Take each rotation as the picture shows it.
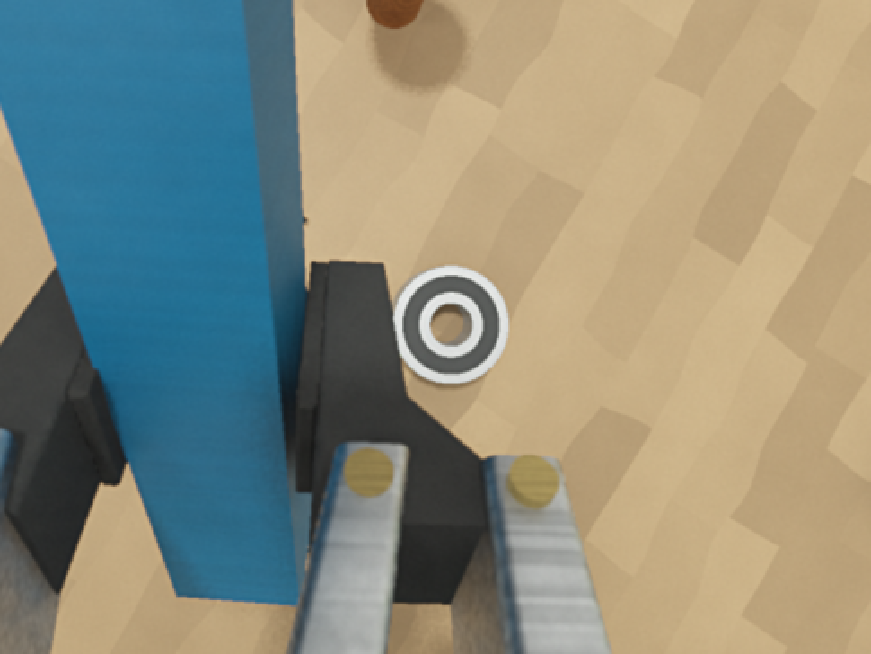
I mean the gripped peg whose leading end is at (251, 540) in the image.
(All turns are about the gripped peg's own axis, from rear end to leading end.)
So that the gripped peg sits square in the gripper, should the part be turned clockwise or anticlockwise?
Anticlockwise
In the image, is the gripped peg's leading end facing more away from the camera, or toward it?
Away
